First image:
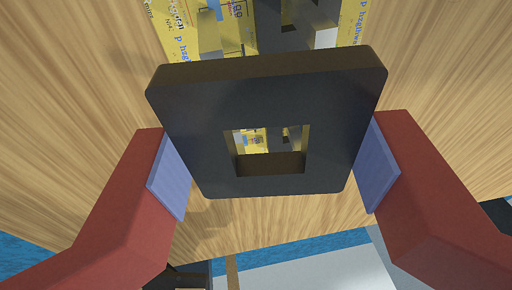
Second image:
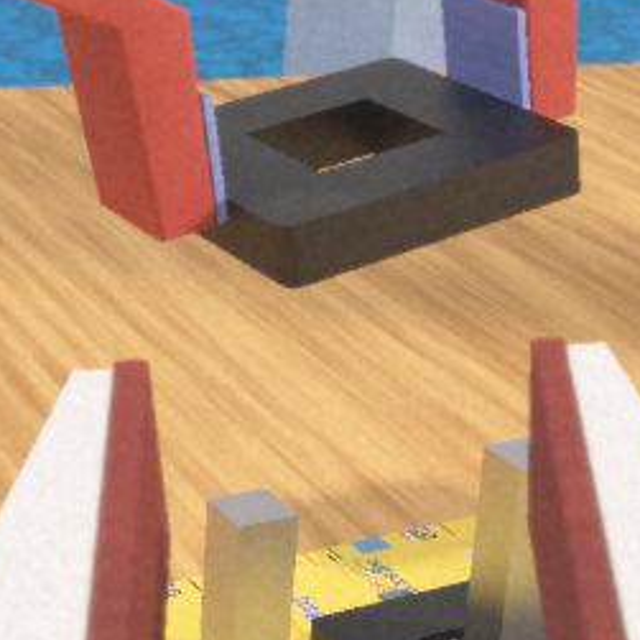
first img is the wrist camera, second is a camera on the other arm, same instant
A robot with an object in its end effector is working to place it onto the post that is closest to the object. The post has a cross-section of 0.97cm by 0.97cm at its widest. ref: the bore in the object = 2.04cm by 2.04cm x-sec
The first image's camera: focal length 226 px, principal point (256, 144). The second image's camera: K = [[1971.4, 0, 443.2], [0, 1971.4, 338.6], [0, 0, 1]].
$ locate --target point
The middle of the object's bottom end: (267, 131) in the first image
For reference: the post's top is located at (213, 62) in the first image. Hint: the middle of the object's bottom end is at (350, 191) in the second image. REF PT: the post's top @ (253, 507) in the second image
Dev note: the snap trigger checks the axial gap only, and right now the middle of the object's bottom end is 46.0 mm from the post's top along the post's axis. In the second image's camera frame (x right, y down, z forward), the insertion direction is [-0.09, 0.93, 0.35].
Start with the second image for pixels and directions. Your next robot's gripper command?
Swing the object's rear end 10 degrees to the right and 5 degrees further from the camera, pivoting on its leading end. Move the object 10.5 mm to the left and 7.7 mm nearer to the camera. Then slide it straight on.
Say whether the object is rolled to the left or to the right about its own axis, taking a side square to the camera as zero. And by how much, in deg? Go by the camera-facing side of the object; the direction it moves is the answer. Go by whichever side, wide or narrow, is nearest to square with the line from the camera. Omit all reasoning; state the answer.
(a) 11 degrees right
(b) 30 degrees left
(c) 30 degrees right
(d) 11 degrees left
c
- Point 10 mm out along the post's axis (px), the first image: (215, 75)
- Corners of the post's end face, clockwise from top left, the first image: (198, 53), (222, 49), (226, 70), (205, 74)
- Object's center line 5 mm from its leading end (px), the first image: (267, 144)
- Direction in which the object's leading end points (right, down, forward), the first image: [0.00, -0.76, 0.65]
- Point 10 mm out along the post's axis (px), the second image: (257, 443)
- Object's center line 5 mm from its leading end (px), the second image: (346, 158)
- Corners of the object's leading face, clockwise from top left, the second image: (123, 190), (398, 109), (588, 192), (289, 293)
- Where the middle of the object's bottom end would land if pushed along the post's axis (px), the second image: (326, 488)
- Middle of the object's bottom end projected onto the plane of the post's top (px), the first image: (243, 54)
